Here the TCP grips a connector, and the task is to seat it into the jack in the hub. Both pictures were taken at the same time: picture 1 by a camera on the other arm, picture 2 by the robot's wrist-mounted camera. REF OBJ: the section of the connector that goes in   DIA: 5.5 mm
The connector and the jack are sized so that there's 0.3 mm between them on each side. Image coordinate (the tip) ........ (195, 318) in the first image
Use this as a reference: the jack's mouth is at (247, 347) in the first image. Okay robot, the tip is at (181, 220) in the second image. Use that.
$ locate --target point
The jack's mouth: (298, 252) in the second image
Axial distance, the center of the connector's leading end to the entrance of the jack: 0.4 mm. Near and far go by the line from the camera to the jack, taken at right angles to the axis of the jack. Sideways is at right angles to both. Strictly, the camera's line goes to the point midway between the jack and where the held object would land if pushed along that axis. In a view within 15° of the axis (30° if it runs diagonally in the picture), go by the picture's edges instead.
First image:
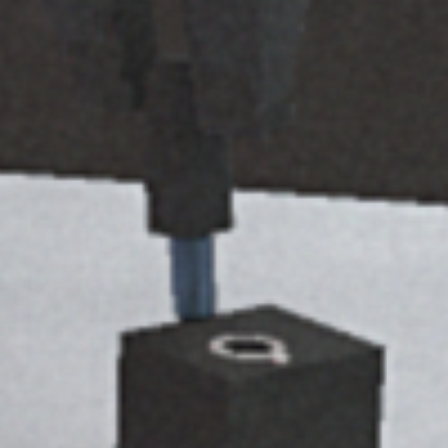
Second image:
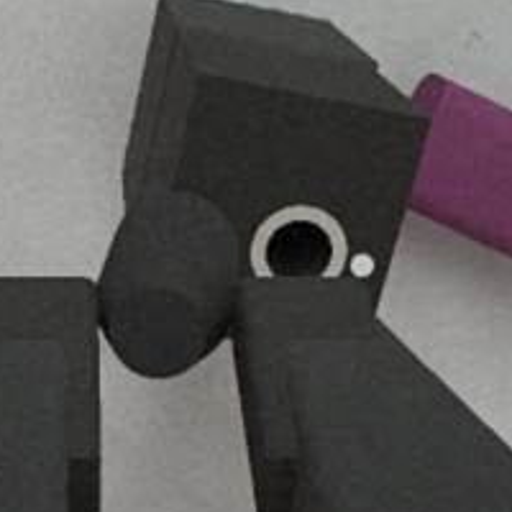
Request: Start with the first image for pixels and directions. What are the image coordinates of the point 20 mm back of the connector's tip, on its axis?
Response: (186, 155)
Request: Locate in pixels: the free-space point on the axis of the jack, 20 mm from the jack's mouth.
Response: (254, 178)
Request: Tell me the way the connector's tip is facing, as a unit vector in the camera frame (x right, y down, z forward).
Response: [0.06, 0.98, 0.17]
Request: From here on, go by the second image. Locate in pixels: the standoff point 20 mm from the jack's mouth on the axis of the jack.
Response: (332, 322)
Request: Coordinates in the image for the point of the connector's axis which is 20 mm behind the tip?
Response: (167, 285)
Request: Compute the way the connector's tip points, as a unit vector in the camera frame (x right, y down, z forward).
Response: [0.14, -0.36, 0.92]
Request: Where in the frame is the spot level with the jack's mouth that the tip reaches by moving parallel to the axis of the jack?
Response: (181, 219)
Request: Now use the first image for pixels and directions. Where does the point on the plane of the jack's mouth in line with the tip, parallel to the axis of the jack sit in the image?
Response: (195, 321)
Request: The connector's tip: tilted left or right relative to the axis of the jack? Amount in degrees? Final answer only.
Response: 5° right
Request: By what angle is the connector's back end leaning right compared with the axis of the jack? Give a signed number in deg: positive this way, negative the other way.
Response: -5
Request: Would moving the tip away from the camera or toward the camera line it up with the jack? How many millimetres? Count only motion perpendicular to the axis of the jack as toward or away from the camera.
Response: 9.2 mm toward
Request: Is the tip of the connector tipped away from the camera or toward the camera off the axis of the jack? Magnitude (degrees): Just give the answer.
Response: 4° toward
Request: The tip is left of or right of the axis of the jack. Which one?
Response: left
